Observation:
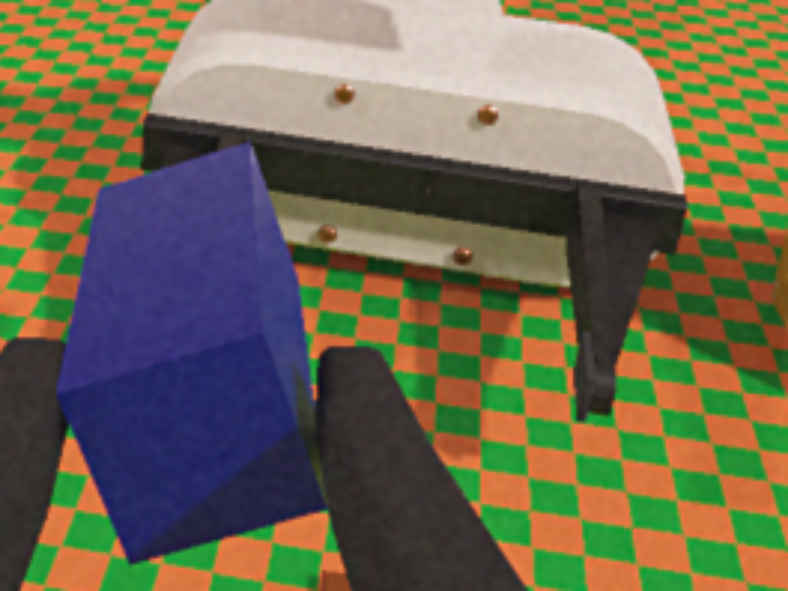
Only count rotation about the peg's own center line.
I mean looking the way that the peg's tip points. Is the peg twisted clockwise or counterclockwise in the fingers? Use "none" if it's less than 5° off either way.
Counterclockwise
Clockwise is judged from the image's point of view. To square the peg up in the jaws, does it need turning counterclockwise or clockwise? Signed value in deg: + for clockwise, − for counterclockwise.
20.4
